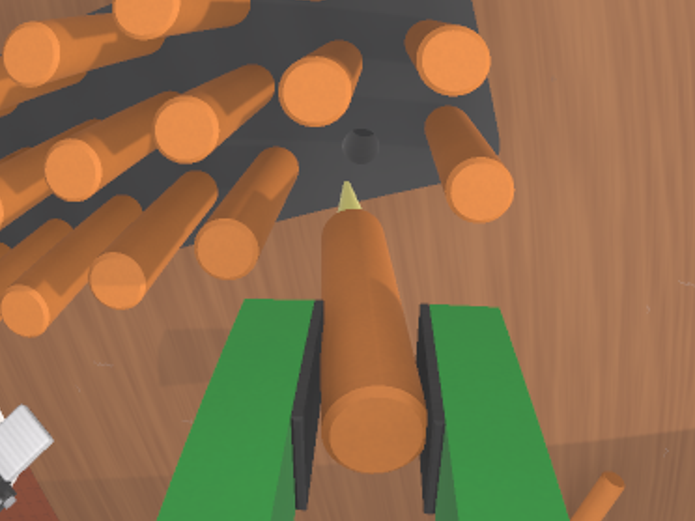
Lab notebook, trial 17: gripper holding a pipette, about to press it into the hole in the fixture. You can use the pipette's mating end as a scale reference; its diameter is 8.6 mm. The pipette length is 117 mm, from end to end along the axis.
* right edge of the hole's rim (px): [379, 146]

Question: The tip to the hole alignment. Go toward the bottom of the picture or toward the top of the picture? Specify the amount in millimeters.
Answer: 7.6 mm up

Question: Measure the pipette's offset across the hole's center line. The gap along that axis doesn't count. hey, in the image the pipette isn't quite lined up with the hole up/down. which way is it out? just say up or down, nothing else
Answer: down
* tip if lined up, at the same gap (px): [359, 157]

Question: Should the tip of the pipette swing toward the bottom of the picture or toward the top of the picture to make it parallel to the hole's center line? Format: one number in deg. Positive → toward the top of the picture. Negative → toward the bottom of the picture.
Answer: -0.4
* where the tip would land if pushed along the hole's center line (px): [349, 171]
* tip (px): [346, 183]
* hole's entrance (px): [360, 146]
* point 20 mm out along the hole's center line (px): [358, 161]

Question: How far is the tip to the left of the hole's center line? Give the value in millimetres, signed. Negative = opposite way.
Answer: 3.6

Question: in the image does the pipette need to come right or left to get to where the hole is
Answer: right

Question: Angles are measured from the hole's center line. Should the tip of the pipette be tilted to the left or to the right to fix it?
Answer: The tip should be tilted to the right.
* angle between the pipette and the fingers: 4.6°
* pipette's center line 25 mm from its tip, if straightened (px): [341, 209]

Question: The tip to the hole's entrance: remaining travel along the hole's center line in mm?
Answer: Unclear from nearly end-on: roughly 6 to 27 mm. A side view would help.
